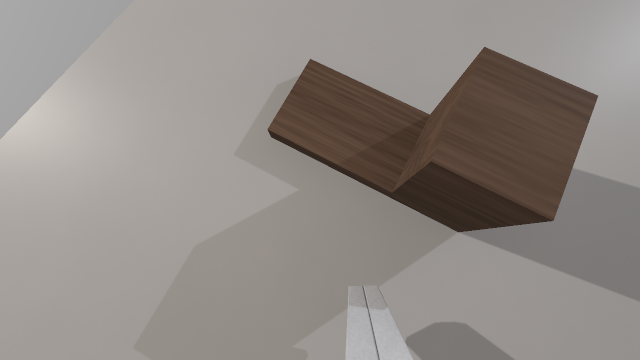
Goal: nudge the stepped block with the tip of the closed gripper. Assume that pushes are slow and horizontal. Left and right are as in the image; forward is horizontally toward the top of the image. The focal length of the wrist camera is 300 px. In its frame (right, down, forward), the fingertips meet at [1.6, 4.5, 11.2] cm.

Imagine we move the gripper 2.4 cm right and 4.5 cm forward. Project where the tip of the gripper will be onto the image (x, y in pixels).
[418, 184]

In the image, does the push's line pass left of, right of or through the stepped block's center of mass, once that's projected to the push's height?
Through it

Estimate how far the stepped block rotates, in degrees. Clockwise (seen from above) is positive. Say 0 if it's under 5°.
0

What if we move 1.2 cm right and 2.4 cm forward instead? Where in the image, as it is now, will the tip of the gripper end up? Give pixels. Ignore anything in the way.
[391, 237]

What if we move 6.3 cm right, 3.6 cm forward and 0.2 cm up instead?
[521, 204]

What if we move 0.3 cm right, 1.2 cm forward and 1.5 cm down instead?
[364, 265]
